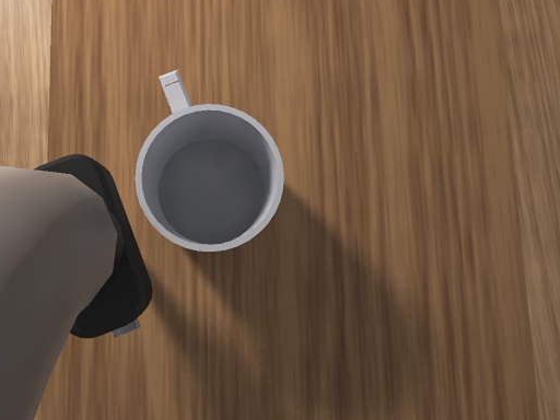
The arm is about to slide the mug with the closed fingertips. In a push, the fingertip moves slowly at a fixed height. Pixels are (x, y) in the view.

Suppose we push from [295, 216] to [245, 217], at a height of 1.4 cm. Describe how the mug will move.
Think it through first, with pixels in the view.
In the view, it goes mostly left.
The center of mass is at [207, 177]. Projected to the push's height, it's at [208, 181].
The push's line passes below the center of mass.
Pushing left, below the center of mass, turns it clockwise.
Answer: It slides, and turns clockwise by about 15° (seen from above).
